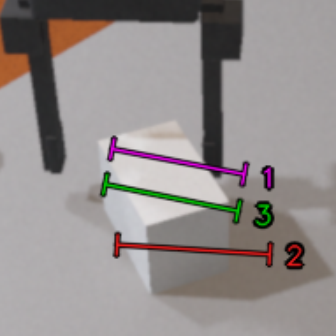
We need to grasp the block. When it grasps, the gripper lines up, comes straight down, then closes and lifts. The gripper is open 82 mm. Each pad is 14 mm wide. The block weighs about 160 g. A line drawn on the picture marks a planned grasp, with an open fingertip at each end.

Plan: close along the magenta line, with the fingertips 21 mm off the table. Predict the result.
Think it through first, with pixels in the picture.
Open fingertips: (112, 148) and (244, 174)
Way in: clear.
The fingers overlap it by 30 mm from their tips.
They only catch its edge, so the first finger pushes it aside.
Answer: A finger catches its edge, and pushes it aside.
